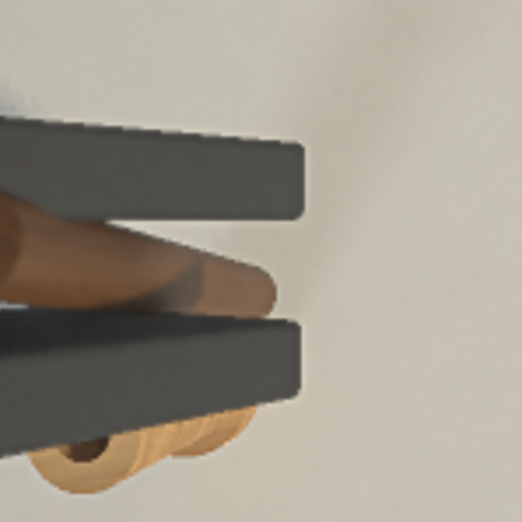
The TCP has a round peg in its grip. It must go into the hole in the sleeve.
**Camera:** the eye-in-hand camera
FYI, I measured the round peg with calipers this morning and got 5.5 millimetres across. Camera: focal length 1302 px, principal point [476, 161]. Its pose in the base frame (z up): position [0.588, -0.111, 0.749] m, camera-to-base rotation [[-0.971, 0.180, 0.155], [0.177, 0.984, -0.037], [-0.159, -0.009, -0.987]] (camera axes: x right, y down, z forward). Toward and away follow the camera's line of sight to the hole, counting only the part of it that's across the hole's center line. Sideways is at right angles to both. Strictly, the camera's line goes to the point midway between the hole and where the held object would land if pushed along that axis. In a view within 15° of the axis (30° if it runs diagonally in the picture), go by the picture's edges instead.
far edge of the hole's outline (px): [54, 441]
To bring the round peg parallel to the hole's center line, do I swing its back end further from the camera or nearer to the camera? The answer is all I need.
further
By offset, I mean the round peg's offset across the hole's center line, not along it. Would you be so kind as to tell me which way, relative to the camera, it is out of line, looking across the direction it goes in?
Toward the camera
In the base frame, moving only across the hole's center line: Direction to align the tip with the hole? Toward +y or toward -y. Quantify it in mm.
10.5 mm +y
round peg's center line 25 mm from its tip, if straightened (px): [135, 325]
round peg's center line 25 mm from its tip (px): [174, 280]
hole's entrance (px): [81, 432]
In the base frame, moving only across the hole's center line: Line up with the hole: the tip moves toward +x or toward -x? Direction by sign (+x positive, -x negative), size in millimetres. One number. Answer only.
20.0
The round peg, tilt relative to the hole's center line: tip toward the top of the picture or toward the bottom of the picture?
down
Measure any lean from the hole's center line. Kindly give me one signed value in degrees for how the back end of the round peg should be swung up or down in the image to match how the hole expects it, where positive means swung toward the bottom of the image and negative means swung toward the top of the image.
+5°
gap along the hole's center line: 2.8 mm
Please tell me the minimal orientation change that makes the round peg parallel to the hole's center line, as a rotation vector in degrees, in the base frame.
[-6, 8, 0]
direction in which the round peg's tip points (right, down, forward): [0.04, 0.14, 0.99]
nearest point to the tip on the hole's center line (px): [68, 437]
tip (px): [247, 294]
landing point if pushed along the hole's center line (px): [257, 292]
